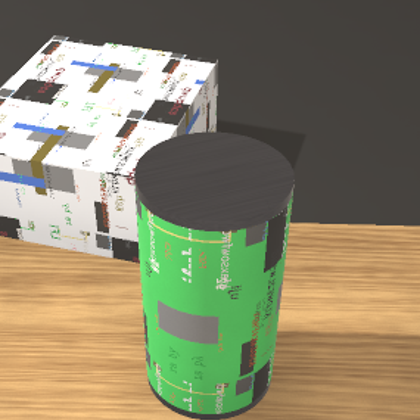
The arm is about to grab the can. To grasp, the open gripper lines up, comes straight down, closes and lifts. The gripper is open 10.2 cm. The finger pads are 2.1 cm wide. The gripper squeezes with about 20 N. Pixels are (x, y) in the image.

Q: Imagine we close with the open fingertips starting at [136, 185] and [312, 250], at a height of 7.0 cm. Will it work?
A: No.
